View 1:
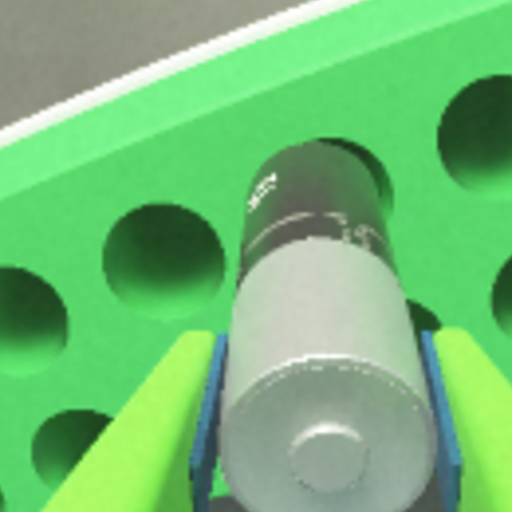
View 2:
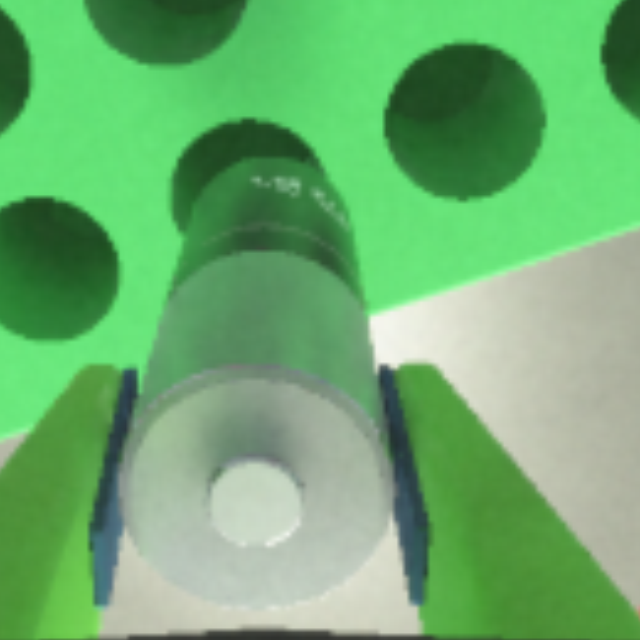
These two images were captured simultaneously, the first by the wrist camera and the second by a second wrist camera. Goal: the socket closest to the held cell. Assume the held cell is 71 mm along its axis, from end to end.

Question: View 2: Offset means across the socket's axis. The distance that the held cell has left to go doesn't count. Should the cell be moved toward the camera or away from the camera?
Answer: toward the camera
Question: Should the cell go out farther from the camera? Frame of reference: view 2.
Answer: No
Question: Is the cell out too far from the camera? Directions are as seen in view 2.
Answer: Yes
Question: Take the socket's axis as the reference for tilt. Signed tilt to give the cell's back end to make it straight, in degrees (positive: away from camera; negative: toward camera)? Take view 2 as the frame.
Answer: +2°
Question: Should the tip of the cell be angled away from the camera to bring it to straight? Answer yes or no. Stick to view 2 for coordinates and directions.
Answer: no
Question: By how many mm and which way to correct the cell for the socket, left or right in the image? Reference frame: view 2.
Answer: 3.2 mm left
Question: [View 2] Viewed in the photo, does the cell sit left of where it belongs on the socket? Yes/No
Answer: No
